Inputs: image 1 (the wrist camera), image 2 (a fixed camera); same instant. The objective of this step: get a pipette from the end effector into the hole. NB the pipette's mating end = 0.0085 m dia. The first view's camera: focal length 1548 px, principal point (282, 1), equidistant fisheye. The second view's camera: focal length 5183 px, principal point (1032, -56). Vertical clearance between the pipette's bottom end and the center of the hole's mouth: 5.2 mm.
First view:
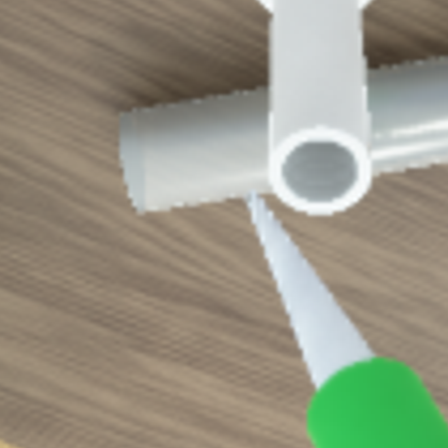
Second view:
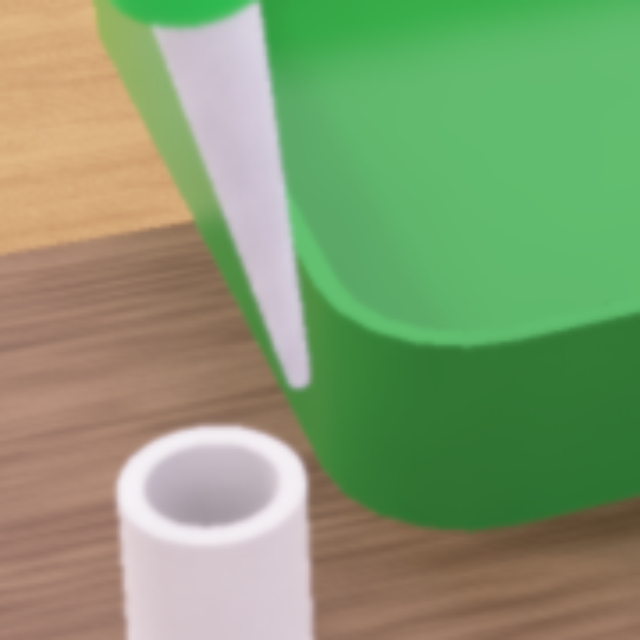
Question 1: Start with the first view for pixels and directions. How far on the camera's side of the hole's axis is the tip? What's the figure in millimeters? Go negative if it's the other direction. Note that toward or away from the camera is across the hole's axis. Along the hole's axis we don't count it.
0
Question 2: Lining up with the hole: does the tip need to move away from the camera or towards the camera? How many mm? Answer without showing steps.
0 mm
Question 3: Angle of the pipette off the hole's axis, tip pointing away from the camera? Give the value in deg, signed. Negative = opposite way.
8.1
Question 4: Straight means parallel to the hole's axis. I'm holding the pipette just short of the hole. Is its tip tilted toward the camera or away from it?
Away from the camera.
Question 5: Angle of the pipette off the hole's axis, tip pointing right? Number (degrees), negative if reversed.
-15.3
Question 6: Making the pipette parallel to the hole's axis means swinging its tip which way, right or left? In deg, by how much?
Right, 15.3°
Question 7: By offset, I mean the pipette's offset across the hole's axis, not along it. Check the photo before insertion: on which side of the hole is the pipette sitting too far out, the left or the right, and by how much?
The left, 10 mm
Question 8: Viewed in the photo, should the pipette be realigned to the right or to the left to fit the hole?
Right
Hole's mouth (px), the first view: (320, 171)
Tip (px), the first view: (251, 195)
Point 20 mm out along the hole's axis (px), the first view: (322, 260)
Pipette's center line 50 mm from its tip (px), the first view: (360, 399)
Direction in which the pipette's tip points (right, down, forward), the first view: [-0.26, -0.34, 0.90]
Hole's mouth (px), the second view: (211, 484)
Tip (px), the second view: (299, 378)
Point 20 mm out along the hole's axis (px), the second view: (200, 281)
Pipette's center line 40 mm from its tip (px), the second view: (218, 62)
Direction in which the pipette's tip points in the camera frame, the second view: [0.04, 0.65, 0.76]
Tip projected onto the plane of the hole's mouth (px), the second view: (301, 429)
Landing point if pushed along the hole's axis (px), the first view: (252, 173)
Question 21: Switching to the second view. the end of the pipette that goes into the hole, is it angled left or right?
right
